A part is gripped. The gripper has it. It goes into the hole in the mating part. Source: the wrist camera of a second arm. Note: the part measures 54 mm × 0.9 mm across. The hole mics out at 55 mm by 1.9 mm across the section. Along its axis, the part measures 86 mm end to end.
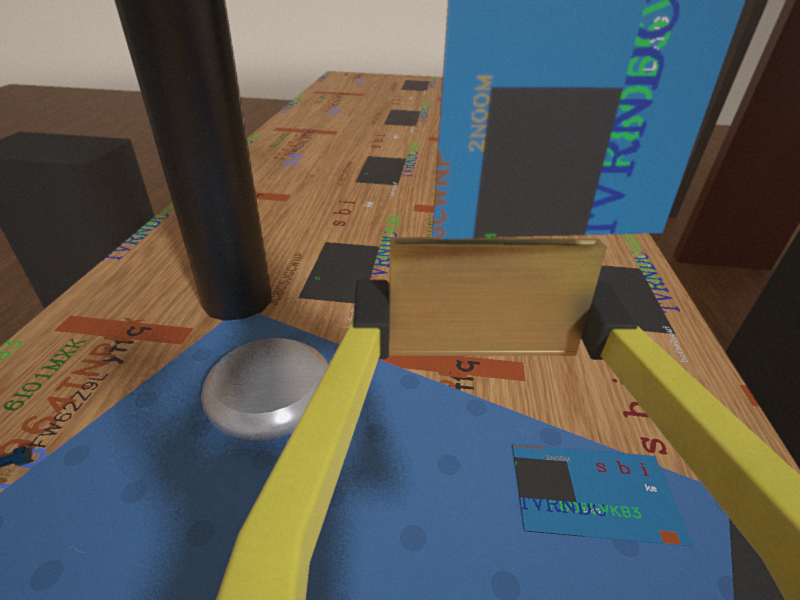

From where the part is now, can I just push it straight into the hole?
No. Roll the part 5° clockwise, as seen from its tail end. Move the part 0.0121 m left and 0.0170 m away from the camera. Then guide it straight in.
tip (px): (549, 235)
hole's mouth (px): (497, 242)
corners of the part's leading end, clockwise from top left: (437, 238), (654, 232), (656, 233), (438, 239)
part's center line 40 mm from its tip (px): (592, 32)
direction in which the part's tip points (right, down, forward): [-0.02, 0.84, 0.54]
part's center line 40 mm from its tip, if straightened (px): (591, 32)
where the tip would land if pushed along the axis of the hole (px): (540, 277)
